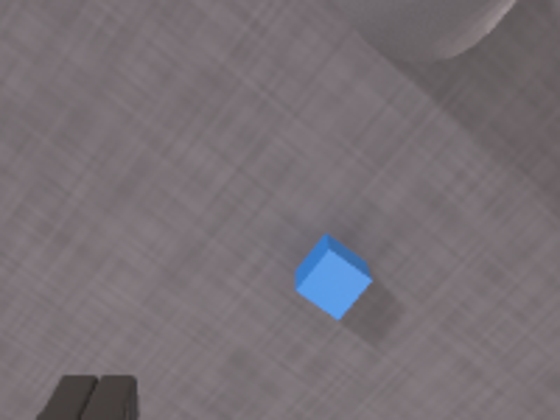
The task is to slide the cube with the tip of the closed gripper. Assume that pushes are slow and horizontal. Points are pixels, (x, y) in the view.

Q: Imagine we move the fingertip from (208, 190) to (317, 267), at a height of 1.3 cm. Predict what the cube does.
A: It slides along with almost no turn.
